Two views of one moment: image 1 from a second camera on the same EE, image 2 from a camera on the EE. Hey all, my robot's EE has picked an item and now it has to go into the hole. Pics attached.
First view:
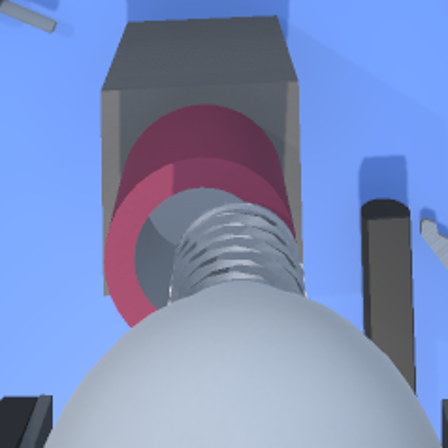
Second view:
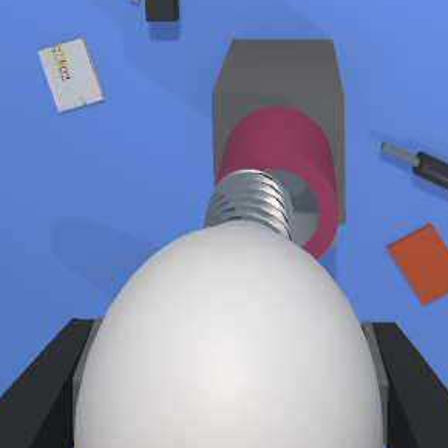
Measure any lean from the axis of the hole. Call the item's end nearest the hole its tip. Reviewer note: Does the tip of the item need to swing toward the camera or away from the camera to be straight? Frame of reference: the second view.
The tip needs to swing 2° toward the camera.

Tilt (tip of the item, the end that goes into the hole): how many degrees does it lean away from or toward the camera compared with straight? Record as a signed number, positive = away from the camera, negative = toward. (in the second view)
2°

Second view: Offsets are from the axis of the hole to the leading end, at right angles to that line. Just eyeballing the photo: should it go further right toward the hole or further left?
It should go further right.

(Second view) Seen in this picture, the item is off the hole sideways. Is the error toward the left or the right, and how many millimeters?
Toward the left, 7 mm
